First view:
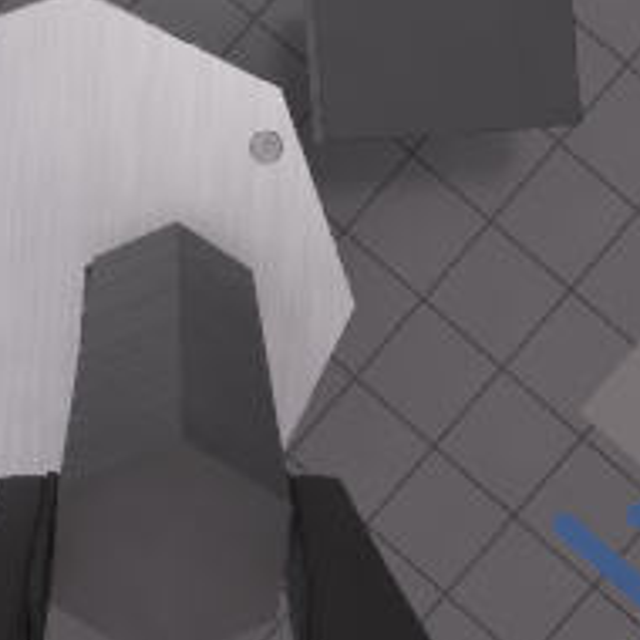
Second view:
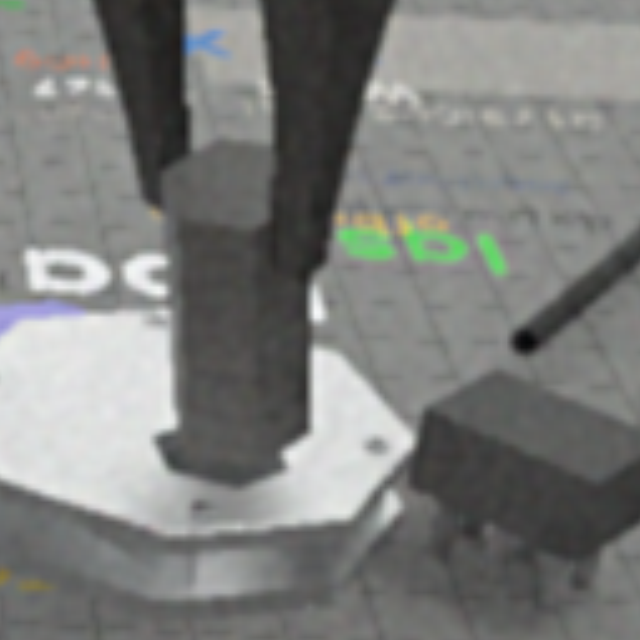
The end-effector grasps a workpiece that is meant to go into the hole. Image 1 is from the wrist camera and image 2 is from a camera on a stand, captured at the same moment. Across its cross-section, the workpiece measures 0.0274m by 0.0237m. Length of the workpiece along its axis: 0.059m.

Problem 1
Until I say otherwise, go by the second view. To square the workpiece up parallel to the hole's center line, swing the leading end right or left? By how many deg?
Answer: 8 degrees left

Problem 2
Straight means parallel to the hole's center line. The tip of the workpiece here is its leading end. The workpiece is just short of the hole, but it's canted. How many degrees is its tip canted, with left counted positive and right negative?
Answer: -8°

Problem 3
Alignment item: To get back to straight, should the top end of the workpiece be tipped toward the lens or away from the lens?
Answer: The top end should be tipped 15° away from the lens.

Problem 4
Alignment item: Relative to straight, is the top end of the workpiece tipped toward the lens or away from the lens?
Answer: The top end is tipped 15° toward the lens.

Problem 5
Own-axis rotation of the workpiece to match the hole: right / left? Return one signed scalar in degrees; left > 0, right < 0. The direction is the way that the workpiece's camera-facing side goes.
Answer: -2
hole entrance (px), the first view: (159, 316)
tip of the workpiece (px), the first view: (169, 306)
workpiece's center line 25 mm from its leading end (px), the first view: (169, 389)
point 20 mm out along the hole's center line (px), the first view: (152, 339)
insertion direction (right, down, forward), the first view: [0.04, 0.02, 1.00]
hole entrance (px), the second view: (219, 452)
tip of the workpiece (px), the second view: (241, 422)
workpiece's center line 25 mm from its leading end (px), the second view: (239, 324)
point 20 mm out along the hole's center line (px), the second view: (235, 362)
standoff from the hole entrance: 6.8 mm
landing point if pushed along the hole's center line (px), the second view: (236, 452)
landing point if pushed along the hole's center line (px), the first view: (170, 299)

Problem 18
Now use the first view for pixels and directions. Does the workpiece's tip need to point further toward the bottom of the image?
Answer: Yes

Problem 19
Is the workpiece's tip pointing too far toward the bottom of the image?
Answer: No
